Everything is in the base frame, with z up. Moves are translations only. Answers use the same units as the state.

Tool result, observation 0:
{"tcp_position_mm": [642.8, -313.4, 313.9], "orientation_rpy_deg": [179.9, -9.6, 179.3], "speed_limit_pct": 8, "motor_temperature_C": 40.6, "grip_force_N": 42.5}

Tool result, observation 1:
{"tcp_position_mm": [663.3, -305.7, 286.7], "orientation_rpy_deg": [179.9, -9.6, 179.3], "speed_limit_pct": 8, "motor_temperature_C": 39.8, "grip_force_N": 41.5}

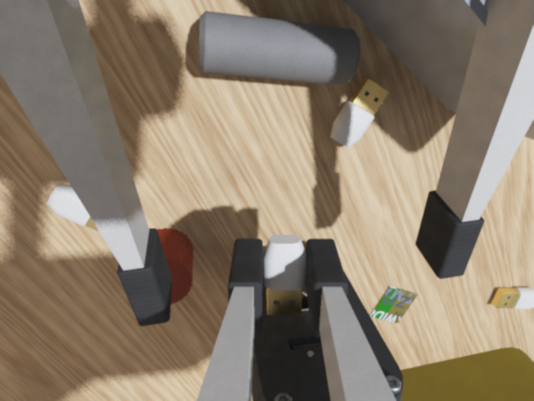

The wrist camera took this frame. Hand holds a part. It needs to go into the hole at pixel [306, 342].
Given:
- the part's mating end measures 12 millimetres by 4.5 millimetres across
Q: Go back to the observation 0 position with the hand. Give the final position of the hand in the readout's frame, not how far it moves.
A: [642.8, -313.4, 313.9]

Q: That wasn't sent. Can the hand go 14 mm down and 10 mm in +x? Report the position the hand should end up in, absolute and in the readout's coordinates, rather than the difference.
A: [673.3, -305.7, 272.7]
